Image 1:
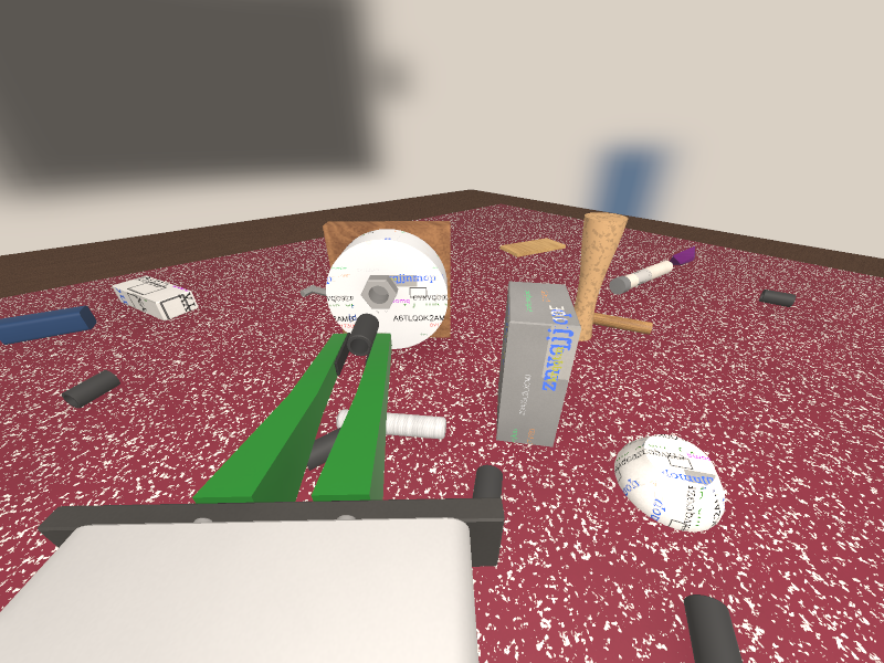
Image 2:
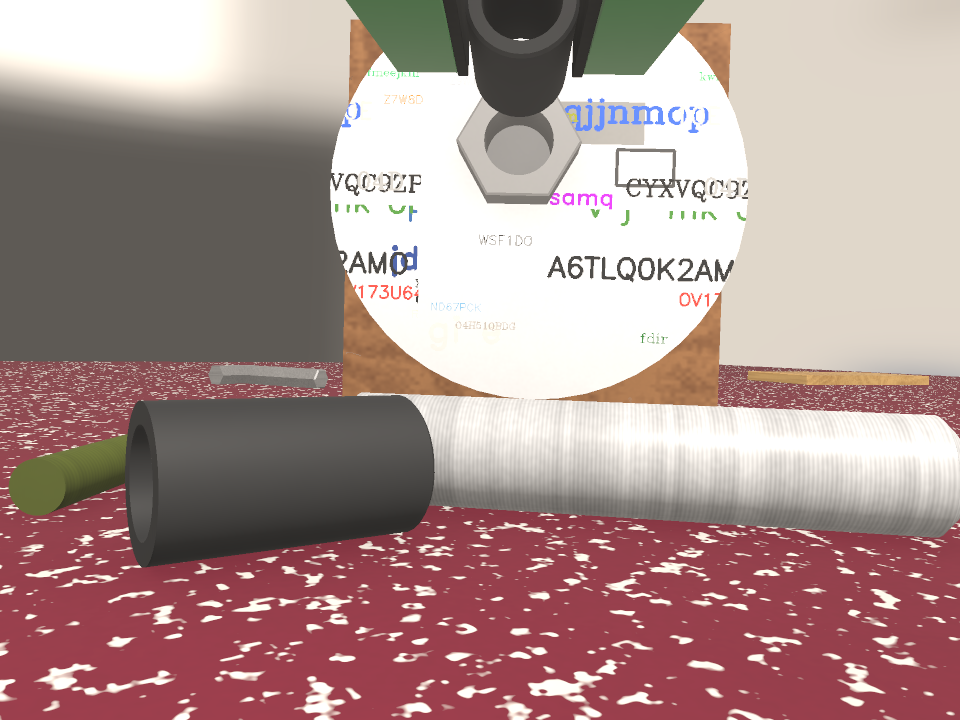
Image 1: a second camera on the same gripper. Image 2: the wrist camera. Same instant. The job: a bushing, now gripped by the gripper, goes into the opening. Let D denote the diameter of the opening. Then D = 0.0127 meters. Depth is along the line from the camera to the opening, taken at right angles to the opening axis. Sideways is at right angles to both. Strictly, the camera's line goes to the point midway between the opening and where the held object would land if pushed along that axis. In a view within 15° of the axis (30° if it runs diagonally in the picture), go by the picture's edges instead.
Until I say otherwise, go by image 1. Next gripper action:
It's lined up and straight, so push it straight in.
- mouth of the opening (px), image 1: (378, 295)
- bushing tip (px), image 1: (367, 323)
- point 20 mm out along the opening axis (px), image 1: (373, 309)
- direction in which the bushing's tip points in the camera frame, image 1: [-0.02, -0.52, 0.86]
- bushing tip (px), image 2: (520, 71)
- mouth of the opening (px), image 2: (518, 140)
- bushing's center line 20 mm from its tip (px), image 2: (521, 7)
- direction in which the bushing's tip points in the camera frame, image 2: [0.04, -0.03, 1.00]
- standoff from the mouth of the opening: 36.1 mm
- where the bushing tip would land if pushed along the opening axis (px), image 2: (518, 140)
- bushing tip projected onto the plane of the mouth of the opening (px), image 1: (378, 295)
